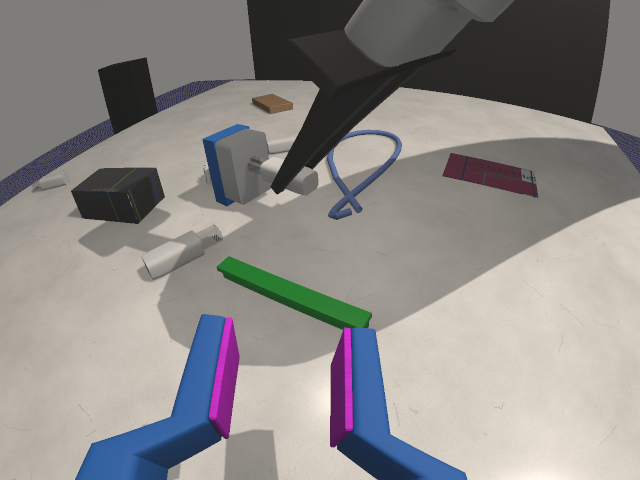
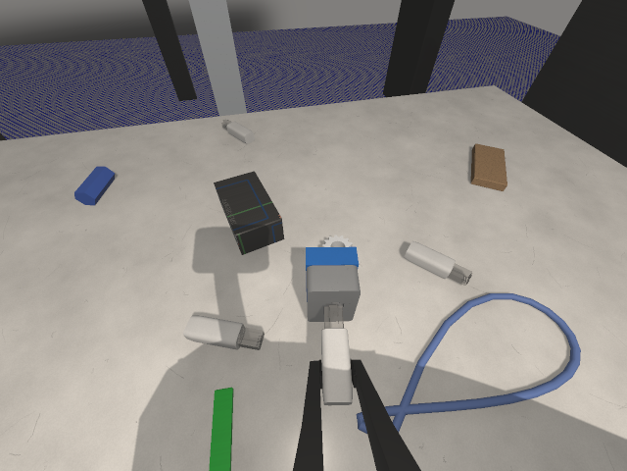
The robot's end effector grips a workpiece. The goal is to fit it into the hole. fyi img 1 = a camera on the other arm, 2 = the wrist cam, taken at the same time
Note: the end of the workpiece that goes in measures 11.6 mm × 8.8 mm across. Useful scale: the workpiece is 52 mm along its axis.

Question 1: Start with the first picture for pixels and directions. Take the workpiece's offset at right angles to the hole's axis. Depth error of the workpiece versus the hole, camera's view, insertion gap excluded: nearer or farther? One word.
nearer
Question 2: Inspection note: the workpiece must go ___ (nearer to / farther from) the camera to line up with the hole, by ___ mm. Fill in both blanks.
Farther from, 1.9 mm
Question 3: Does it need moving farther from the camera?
Yes.
